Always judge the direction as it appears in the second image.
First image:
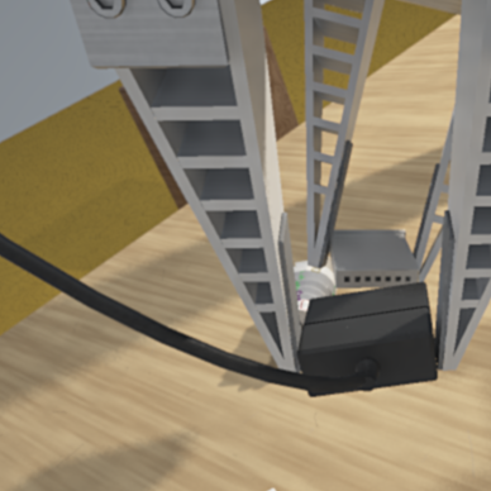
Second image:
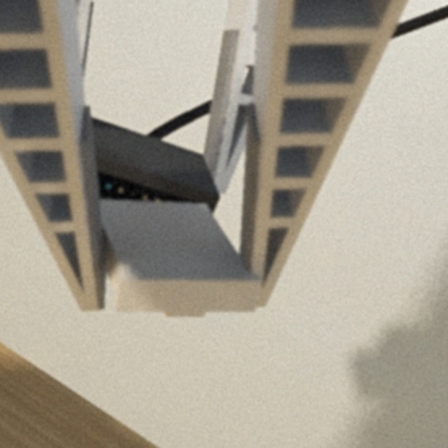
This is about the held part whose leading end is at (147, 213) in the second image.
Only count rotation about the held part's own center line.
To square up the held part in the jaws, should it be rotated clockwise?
no

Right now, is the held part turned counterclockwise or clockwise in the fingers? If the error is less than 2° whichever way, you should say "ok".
clockwise
